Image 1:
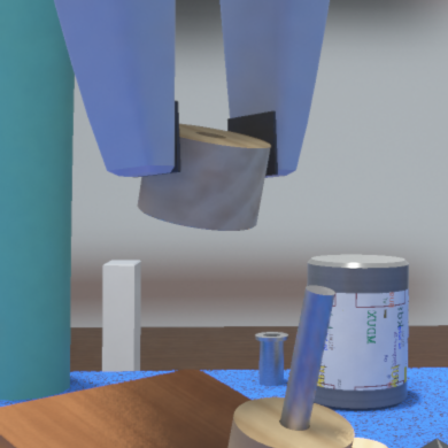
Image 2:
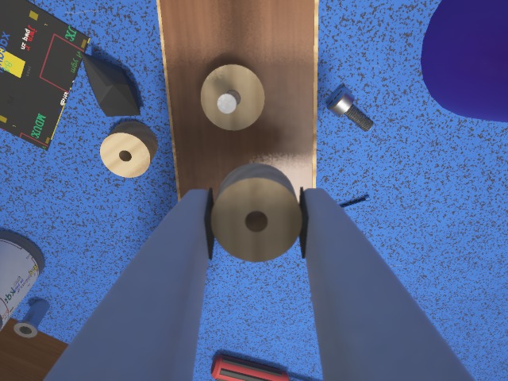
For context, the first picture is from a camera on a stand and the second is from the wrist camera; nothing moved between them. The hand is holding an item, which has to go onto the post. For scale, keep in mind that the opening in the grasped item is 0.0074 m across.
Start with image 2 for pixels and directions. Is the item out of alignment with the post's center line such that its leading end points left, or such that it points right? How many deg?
0 degrees

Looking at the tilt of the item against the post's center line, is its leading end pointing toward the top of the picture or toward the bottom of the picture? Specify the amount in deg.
0 degrees

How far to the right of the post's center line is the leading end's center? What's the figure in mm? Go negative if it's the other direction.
11.0

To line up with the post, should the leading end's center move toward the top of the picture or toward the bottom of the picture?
Up

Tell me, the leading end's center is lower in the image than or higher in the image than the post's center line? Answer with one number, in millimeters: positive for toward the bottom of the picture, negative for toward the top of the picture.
34.8
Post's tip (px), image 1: [320, 290]
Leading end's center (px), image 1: [197, 214]
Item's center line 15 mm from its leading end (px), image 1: [207, 155]
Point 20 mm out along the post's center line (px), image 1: [336, 207]
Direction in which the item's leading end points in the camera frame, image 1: [-0.19, 0.97, 0.17]
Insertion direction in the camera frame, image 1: [-0.19, 0.97, 0.17]
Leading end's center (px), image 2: [256, 200]
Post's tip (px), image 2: [226, 103]
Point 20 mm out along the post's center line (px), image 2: [221, 108]
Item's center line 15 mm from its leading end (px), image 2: [256, 215]
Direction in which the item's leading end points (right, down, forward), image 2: [0.01, -0.30, 0.95]
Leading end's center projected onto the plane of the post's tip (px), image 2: [256, 193]
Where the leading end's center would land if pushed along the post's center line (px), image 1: [192, 248]

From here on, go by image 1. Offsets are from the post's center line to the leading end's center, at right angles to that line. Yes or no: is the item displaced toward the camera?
No

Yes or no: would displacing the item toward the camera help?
Yes

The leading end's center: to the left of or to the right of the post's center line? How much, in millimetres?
31.9 mm left

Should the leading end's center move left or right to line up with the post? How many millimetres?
31.9 mm right
